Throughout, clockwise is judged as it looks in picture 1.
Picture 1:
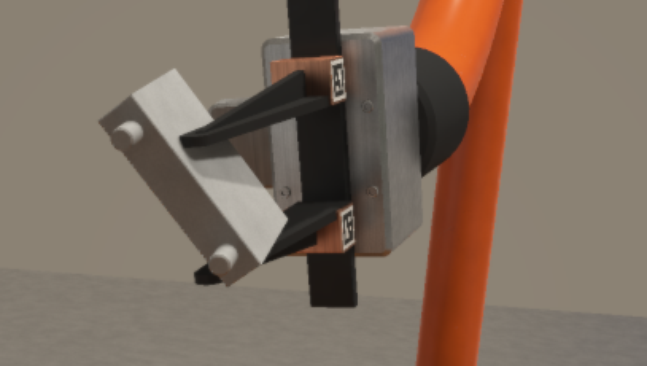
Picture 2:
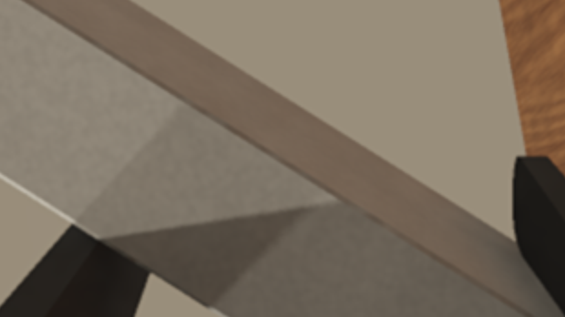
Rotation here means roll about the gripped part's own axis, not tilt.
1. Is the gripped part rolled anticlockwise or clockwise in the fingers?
Anticlockwise
